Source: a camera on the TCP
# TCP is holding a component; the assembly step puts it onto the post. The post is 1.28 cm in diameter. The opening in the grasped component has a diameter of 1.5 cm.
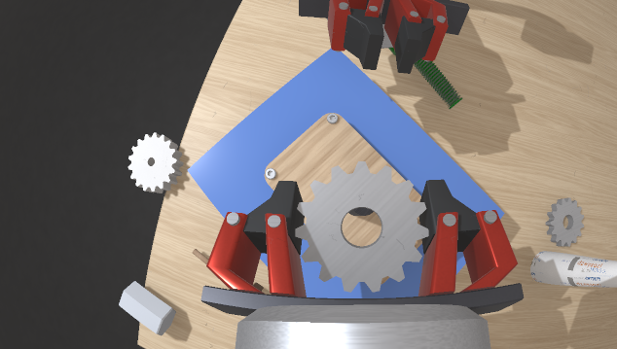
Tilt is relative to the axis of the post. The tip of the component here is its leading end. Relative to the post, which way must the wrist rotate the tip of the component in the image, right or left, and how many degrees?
Left, 7 degrees
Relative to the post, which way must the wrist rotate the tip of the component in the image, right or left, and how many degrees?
Left, 7 degrees
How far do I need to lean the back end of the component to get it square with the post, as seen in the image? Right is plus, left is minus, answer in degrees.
7°
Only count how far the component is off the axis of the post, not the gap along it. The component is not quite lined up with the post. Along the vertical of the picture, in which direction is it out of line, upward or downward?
Downward
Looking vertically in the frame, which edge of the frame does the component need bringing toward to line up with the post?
The top edge
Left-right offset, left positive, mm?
5.2 mm
